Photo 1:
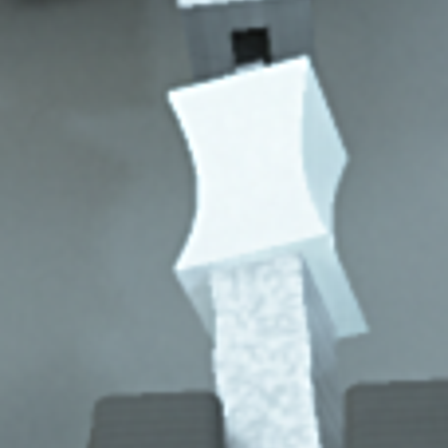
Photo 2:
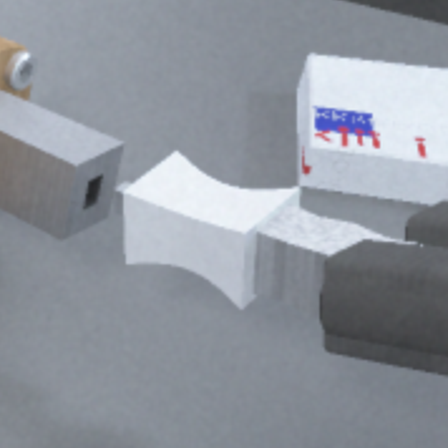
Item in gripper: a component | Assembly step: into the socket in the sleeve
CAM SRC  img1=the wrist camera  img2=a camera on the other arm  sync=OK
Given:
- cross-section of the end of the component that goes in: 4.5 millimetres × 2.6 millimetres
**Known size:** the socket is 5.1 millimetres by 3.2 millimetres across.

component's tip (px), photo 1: [256, 80]
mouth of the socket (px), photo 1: [251, 48]
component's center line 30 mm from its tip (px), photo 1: [278, 345]
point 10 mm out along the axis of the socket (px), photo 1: [260, 133]
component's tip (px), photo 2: [119, 197]
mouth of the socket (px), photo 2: [93, 192]
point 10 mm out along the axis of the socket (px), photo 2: [145, 216]
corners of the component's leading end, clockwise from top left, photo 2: [113, 189], [124, 181], [125, 205], [114, 213]
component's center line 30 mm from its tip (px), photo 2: [300, 259]
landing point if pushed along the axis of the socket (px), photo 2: [94, 185]
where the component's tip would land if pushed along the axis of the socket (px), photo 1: [252, 39]
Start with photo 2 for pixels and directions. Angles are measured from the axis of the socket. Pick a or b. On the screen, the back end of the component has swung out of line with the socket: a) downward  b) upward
b
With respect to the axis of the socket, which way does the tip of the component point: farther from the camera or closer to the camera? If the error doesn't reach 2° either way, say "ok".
farther
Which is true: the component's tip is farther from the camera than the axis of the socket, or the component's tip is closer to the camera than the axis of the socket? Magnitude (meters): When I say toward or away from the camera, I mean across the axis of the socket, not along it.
closer, 0.0005 m
